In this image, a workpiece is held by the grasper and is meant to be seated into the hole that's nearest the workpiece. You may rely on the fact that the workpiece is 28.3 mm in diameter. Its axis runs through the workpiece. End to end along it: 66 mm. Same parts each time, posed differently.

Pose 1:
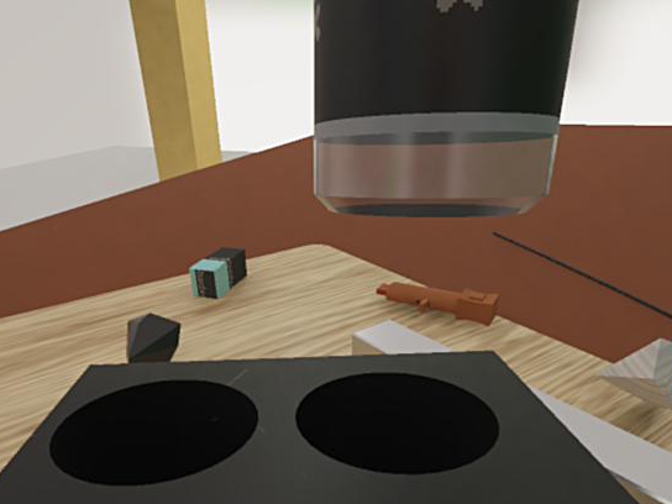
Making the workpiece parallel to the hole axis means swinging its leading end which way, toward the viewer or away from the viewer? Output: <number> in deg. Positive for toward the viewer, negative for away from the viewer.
-4

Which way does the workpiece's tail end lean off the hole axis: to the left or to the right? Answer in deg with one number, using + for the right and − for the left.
0
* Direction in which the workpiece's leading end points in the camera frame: [0.01, 0.93, 0.36]

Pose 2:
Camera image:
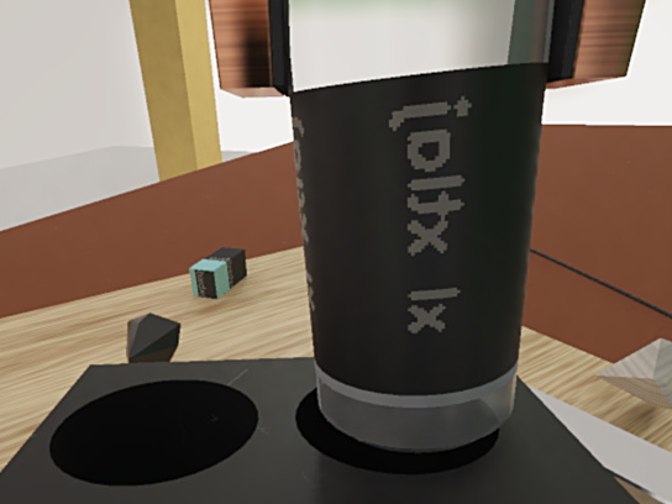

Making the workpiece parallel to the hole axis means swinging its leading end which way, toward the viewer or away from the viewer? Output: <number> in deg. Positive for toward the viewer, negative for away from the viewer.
2

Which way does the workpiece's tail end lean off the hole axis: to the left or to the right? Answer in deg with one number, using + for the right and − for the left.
-4
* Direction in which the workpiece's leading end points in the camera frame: [0.10, 0.89, 0.45]

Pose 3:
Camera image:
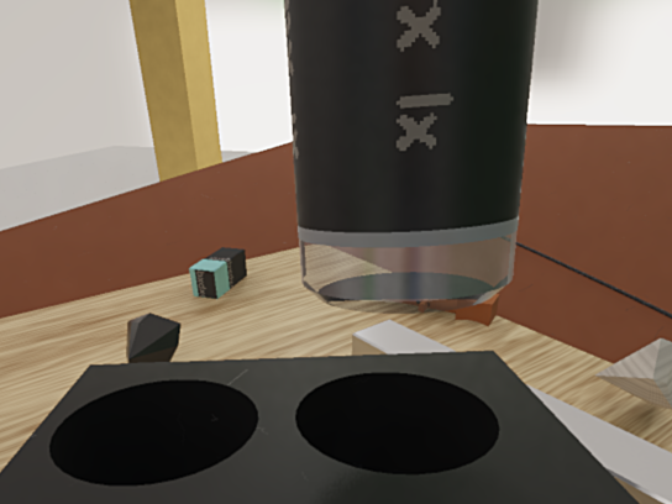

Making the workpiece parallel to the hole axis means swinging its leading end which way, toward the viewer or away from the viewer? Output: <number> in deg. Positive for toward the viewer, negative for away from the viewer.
-3

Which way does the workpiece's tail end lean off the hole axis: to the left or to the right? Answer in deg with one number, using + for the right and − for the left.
-3
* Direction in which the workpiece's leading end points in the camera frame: [0.06, 0.93, 0.37]

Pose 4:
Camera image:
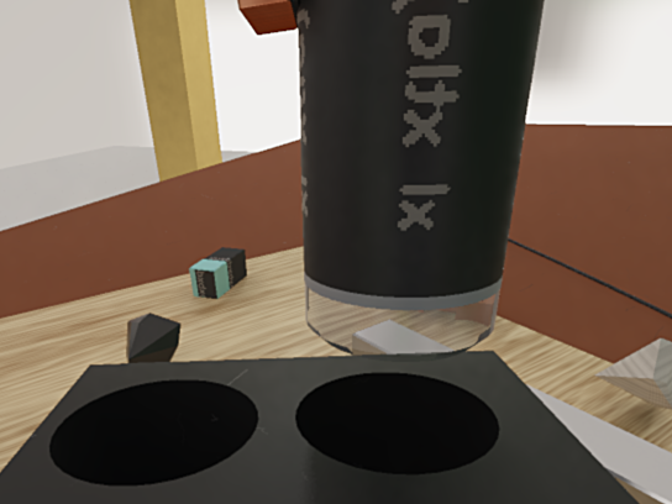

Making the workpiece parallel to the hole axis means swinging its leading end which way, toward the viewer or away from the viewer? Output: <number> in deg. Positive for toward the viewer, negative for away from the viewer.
2

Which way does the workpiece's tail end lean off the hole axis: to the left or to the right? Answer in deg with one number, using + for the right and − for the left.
0
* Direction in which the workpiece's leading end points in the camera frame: [0.03, 0.89, 0.45]

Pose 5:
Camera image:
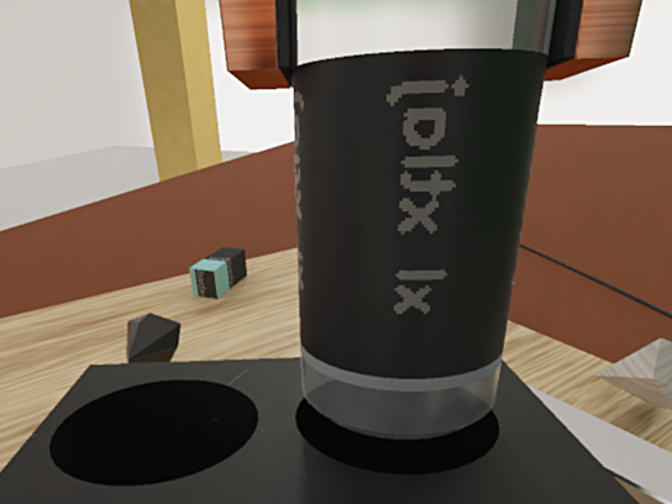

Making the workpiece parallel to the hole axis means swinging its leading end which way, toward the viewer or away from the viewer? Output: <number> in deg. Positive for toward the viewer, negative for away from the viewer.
0

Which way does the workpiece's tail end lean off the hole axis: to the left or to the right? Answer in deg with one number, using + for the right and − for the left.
0
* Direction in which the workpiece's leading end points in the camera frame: [0.02, 0.91, 0.42]

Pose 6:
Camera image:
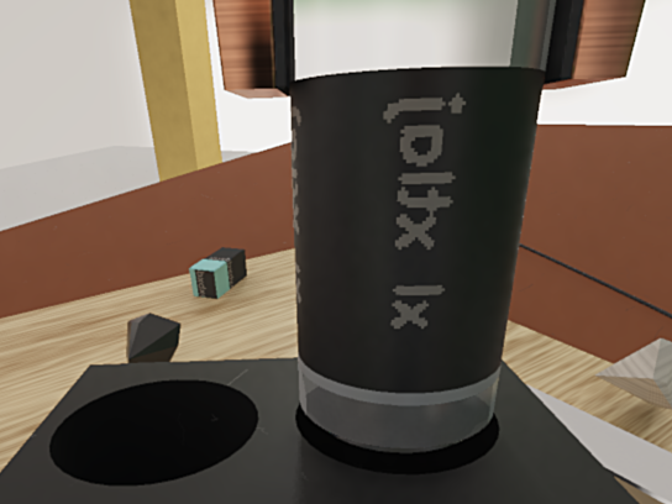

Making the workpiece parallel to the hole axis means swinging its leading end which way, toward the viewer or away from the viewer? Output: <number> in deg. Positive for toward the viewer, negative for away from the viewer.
0

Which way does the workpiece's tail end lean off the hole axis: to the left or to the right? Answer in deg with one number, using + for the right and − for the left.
0
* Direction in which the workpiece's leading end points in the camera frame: [0.02, 0.91, 0.42]

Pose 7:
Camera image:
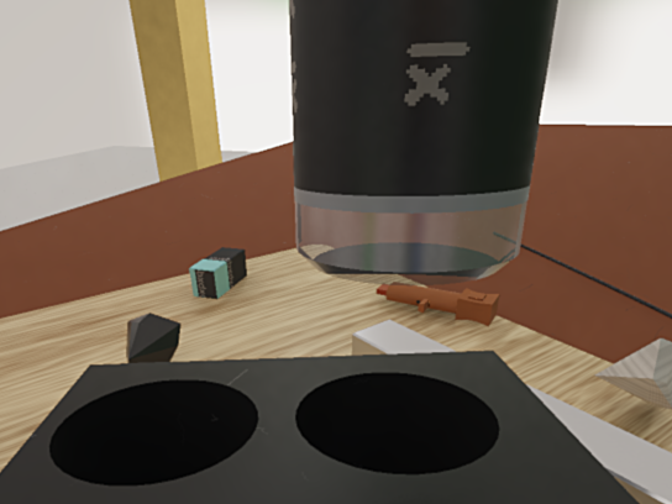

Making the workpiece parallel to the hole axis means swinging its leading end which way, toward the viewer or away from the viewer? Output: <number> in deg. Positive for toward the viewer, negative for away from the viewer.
0

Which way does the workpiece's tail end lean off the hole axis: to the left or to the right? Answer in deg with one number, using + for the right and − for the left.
0
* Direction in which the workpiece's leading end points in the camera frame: [0.02, 0.91, 0.42]
